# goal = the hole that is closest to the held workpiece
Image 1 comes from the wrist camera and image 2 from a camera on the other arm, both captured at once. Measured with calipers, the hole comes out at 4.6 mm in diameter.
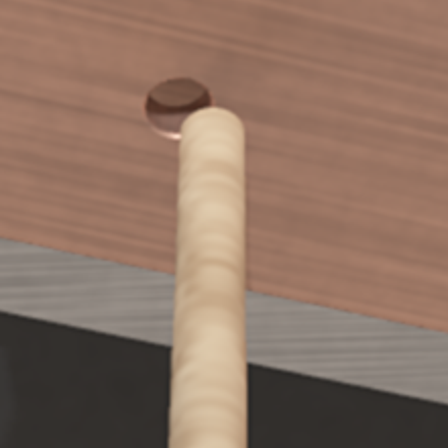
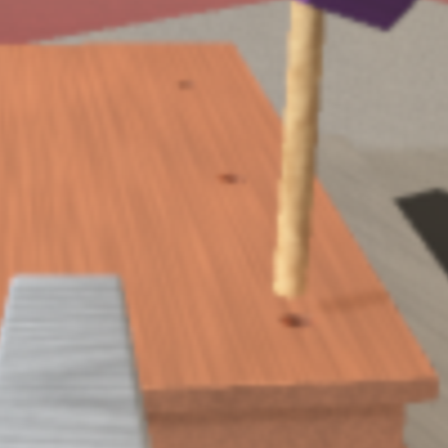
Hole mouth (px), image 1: (178, 108)
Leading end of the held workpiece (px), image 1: (212, 134)
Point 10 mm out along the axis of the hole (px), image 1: (184, 197)
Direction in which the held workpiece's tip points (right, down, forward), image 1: [0.11, -0.72, 0.69]
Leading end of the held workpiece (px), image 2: (290, 290)
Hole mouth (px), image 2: (298, 320)
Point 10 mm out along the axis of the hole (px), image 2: (301, 250)
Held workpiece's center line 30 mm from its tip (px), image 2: (304, 76)
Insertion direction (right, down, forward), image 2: [0.00, 0.93, 0.38]
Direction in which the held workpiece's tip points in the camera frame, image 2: [-0.02, 0.90, 0.43]
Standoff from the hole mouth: 3.6 mm
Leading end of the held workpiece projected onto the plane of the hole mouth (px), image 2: (288, 315)
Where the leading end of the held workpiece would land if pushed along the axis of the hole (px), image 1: (209, 103)

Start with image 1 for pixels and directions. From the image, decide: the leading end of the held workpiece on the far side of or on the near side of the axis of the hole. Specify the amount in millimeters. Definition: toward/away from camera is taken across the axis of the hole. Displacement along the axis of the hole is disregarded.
Near side, 0.1 mm

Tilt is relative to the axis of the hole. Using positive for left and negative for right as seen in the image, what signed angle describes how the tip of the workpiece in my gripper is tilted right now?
-3°

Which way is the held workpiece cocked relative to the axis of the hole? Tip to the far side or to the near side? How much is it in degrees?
Far side, 1 degree
